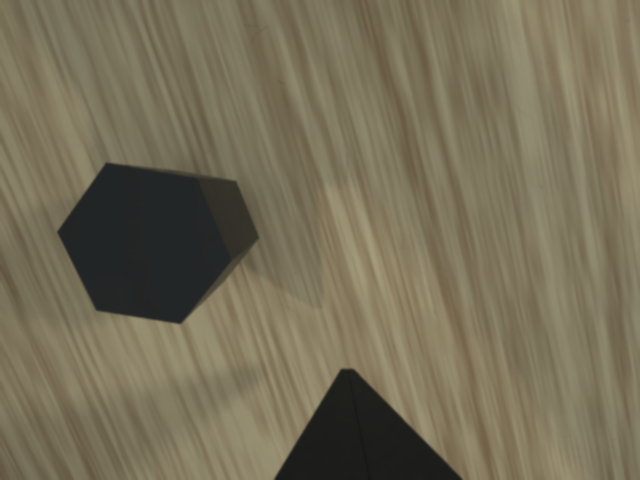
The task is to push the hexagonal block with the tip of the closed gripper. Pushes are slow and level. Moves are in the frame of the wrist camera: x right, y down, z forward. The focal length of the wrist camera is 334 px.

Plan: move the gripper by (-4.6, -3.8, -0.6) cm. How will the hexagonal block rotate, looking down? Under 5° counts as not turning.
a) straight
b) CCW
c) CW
a
